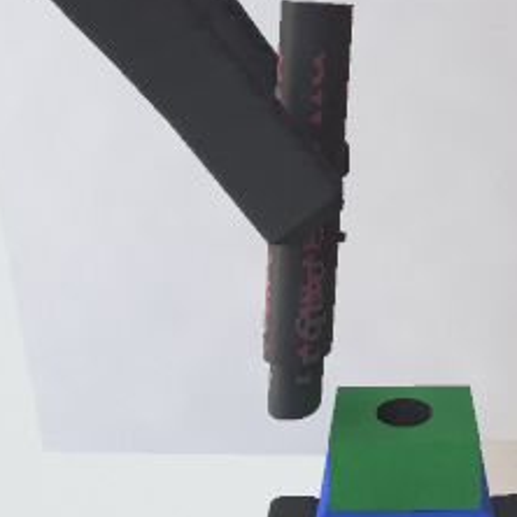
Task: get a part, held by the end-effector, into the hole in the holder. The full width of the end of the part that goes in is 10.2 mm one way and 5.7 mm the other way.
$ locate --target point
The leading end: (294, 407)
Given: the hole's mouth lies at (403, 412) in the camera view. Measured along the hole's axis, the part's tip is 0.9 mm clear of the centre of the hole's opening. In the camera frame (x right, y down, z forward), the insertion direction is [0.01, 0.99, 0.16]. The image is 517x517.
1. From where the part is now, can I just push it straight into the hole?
Not yet. Tilt the part's tail end 4 degrees left, pivoting on its leading end. Roll it 14 degrees counterclockwise, as seen from its tail end. Move the part 13 mm right. Then slide it straight in.
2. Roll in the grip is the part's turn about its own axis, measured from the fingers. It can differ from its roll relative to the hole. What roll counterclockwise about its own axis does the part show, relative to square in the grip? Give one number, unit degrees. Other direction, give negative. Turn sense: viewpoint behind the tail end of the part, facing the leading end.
-14
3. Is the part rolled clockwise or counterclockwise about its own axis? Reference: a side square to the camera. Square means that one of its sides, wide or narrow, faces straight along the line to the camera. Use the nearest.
Clockwise
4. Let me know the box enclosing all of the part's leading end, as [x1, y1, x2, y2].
[268, 395, 320, 420]
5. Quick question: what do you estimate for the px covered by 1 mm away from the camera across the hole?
2.7
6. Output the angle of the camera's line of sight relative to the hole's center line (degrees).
72 degrees
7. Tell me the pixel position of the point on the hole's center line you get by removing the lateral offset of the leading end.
(403, 404)
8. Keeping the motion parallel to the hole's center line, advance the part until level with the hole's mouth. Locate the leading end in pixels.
(294, 414)
